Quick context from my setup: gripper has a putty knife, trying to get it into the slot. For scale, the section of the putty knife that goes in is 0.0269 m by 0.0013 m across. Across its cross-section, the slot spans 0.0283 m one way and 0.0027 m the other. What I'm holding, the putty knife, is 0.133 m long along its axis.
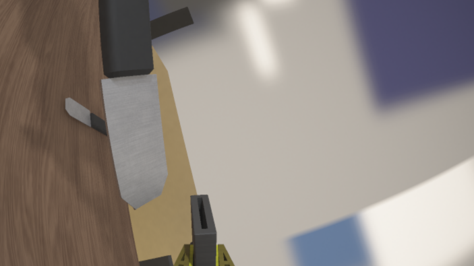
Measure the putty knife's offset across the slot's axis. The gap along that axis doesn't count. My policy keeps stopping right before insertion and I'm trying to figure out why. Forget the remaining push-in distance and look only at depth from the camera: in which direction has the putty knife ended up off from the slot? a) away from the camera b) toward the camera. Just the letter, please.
b
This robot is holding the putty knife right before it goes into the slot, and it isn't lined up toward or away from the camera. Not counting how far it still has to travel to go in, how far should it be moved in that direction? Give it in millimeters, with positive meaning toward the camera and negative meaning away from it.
-6.2 mm
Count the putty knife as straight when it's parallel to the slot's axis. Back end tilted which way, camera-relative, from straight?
Away from the camera.
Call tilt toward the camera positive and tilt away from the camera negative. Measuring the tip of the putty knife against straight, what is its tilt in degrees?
+2°
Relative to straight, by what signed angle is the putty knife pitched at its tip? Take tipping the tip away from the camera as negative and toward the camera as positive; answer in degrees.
+2°
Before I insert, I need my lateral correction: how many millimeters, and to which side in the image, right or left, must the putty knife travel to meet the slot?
23.9 mm, right
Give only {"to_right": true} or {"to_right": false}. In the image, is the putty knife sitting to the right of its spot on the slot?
{"to_right": false}
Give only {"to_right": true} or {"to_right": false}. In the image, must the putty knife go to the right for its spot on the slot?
{"to_right": true}
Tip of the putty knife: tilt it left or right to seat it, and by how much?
Left by 3°
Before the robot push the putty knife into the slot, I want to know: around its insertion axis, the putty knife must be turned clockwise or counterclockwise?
Counterclockwise
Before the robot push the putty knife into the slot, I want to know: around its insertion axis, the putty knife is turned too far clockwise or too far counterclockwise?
Too far clockwise
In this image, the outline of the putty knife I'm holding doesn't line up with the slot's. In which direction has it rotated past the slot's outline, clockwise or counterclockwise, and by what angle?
Clockwise, 40°.
